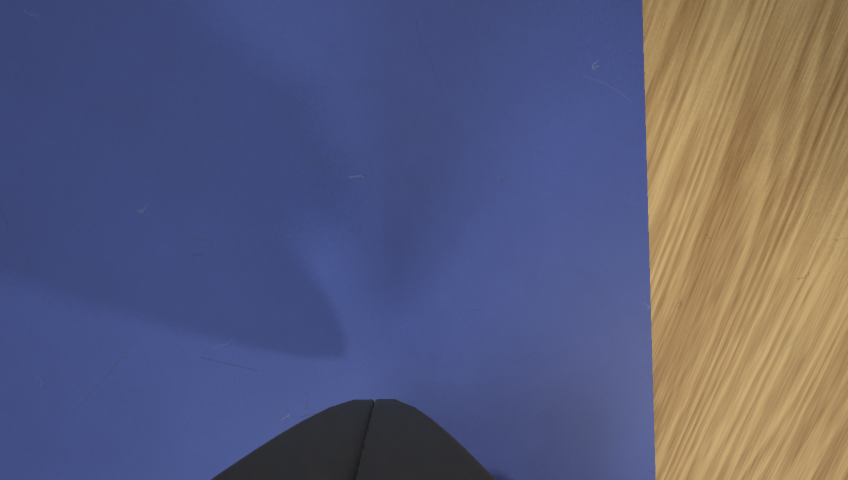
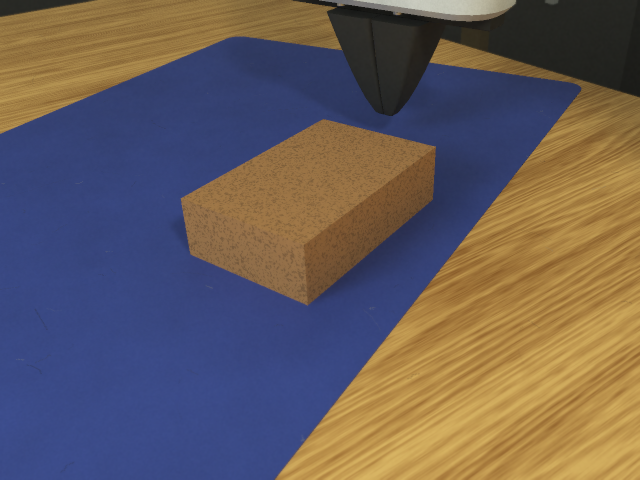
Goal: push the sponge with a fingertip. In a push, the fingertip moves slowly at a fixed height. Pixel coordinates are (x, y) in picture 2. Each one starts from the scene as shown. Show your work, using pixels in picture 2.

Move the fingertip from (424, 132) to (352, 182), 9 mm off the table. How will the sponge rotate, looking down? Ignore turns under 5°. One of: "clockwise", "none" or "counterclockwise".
Center of mass: (316, 199)
The line of the push goes through the center of mass.
That leaves almost no lever to turn it.
Answer: none

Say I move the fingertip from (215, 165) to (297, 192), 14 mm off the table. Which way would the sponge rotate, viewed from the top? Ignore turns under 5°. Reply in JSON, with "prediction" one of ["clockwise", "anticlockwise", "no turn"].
Center of mass: (316, 199)
The line of the push goes through the center of mass.
That leaves almost no lever to turn it.
Answer: {"prediction": "no turn"}
